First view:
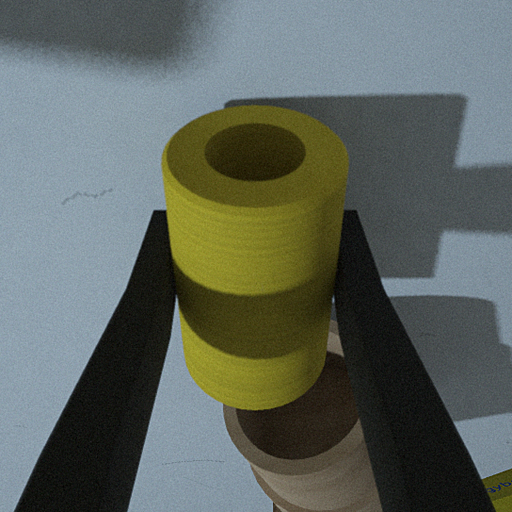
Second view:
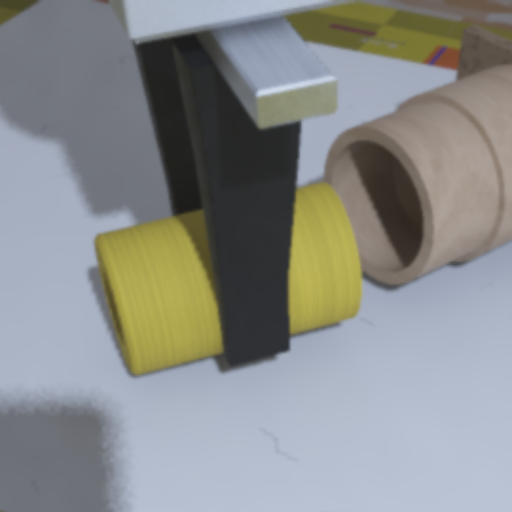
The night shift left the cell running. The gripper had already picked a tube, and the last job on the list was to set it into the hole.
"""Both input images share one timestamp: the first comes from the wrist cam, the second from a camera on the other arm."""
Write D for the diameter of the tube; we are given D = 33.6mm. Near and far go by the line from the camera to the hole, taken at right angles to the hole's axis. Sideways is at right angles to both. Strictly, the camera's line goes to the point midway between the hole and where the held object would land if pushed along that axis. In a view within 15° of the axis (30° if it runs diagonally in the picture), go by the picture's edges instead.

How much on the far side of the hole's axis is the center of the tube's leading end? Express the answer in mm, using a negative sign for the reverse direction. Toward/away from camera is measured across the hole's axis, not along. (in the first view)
+5.2
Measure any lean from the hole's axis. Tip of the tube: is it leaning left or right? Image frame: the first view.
Left.
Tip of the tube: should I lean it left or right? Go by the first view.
Right.
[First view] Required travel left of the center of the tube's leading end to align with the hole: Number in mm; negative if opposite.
-3.2
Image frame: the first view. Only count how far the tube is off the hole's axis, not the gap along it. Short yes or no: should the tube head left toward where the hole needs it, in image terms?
No
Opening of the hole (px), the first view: (298, 388)
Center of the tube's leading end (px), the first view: (255, 344)
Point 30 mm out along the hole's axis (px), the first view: (258, 323)
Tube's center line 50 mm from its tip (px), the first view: (255, 176)
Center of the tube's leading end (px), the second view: (335, 251)
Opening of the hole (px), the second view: (375, 207)
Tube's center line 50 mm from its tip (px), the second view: (136, 300)
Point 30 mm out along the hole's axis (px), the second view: (284, 247)
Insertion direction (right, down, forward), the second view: [0.77, -0.43, 0.47]
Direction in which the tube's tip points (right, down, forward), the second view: [0.94, -0.27, 0.21]
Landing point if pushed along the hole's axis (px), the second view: (388, 227)
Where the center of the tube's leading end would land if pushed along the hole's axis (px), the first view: (278, 380)
